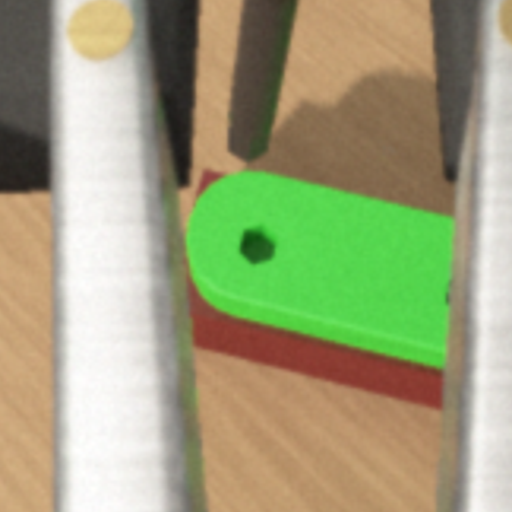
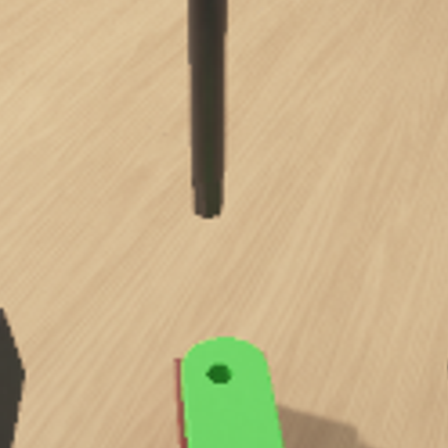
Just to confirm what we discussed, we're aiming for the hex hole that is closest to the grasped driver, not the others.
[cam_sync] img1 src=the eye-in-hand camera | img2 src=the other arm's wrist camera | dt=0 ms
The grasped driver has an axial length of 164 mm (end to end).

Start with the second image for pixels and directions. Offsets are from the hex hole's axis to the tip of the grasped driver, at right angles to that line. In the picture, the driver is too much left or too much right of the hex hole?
Too much left

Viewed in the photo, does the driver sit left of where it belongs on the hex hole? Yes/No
Yes

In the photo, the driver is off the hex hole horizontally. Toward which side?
The left side

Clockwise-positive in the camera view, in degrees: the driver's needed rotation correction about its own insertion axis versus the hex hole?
14°

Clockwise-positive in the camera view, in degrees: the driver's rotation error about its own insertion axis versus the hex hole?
-14°

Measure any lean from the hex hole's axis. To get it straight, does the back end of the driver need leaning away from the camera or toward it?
Away from the camera

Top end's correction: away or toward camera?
away

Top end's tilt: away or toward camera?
toward
